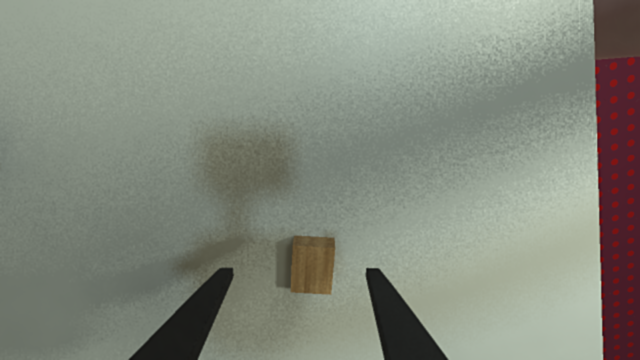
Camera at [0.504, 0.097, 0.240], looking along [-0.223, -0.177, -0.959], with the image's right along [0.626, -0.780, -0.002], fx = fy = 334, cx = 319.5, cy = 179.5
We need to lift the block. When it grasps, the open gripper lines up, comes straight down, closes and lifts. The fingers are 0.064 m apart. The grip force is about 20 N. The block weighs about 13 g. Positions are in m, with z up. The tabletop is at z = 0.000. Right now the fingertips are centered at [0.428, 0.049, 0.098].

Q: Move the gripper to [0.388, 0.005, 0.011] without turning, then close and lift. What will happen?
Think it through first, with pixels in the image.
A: Open fingertips: [278, 277] and [360, 277]
Their height above the table: 0.011 m
Way in: clear.
The fingers overlap it by 0.006 m from their tips.
Width at the pads: 0.031 m
Once gripped, the pads press on it head-on.
Weight: about 13 g
Center of mass: [312, 264], 0.010 m horizontally from the middle of where it's gripped
The pads can hold that.
Answer: It's held firmly, and lifts cleanly.

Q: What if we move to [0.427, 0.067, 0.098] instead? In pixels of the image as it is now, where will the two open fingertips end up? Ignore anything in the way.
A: [200, 252] and [335, 253]

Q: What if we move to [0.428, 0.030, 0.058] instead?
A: [275, 252] and [380, 253]

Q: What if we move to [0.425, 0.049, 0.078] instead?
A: [239, 255] and [357, 256]

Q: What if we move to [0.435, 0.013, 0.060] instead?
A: [304, 262] and [409, 263]

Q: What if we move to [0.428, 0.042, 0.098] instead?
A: [245, 279] and [376, 280]

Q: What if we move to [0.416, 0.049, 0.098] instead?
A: [220, 288] and [350, 288]

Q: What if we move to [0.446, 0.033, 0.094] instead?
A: [282, 261] and [412, 262]

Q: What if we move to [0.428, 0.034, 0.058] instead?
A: [270, 249] and [376, 249]
